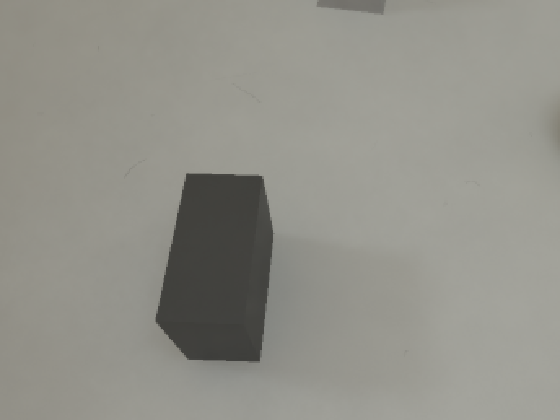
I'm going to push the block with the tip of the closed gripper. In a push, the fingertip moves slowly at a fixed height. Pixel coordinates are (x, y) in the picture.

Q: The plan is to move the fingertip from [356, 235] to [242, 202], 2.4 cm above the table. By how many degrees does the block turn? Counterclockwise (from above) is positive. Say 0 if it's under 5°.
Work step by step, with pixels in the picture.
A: In the picture, it goes mostly left.
The center of mass is at [224, 270]. Projected to the push's height, it's at [221, 263].
The push's line passes above the center of mass.
Pushing left, above the center of mass, turns it counterclockwise.
Answer: 33
